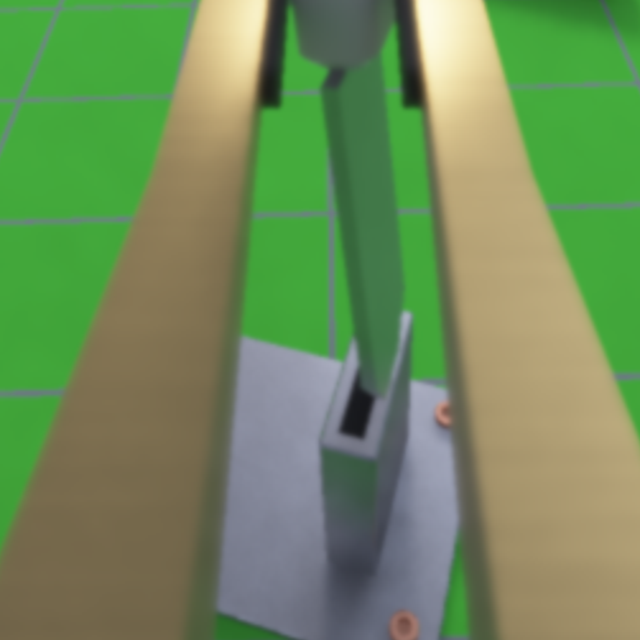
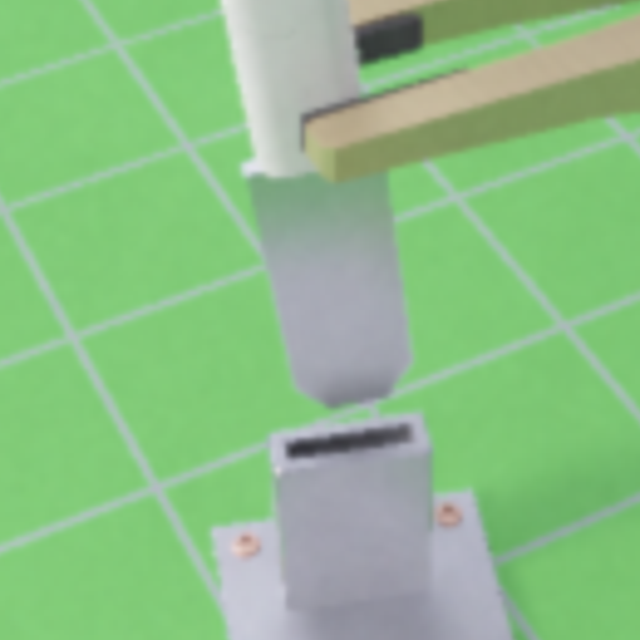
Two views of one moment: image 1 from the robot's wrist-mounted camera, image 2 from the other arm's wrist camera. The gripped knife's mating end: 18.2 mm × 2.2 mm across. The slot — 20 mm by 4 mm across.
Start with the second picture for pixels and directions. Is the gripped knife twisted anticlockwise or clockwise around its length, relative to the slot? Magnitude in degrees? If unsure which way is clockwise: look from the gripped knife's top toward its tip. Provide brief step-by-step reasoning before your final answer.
Across its tip, its midline runs from x=329, y=407 to x=386, y=394
Matched to the slot, that would run from x=329, y=406 to x=386, y=394
So it's rolled about 1° anticlockwise
Final answer: 1 deg anticlockwise
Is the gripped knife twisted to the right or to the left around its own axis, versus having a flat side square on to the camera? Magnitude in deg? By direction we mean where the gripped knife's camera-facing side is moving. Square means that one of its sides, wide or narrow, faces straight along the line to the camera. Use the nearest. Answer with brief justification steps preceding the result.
Across its tip, its midline runs from x=329, y=407 to x=386, y=394
Square to the camera, that would run from x=329, y=405 to x=387, y=395
So it's rolled about 3° to the right
Final answer: 3 deg right
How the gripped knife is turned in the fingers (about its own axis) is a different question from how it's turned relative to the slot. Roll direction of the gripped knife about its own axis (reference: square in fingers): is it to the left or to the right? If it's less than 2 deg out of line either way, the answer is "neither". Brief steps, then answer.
Across its tip, its midline runs from x=329, y=407 to x=386, y=394
Square in the fingers, that would run from x=332, y=413 to x=384, y=388
So it's rolled about 16° to the left
Final answer: Left
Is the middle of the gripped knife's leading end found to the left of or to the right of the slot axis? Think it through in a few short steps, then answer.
Tip at x=358, y=400, slot at x=349, y=441
Gap along the axis ≈ 5.0 mm
Pushed straight in, it lands at x=359, y=422
Its miss has a component of 9.9 px to the right
Scale that way ≈ 6.48 px/mm
Offset = 9.9 / 6.48 = 1.5 mm
Final answer: Right
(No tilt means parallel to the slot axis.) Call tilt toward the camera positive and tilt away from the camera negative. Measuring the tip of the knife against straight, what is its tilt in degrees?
-8°
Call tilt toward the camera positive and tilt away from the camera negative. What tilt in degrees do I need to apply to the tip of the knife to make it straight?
+8°
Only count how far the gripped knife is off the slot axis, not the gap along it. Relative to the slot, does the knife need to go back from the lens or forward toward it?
Forward toward the lens, 3.9 mm.
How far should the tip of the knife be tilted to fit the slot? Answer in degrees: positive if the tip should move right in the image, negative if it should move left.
-5°
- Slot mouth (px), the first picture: x=368, y=373
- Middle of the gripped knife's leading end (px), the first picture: x=389, y=373
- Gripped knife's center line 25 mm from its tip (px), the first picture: x=373, y=243
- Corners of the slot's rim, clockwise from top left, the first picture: x=372, y=314, x=397, y=320, x=364, y=440, x=337, y=432
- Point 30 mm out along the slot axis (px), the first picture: x=367, y=244
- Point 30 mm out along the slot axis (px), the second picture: x=344, y=302
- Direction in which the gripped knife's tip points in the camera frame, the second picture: [0.11, 0.59, 0.80]
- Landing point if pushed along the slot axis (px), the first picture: x=388, y=392
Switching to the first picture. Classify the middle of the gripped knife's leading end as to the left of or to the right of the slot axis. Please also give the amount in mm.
3.0 mm right
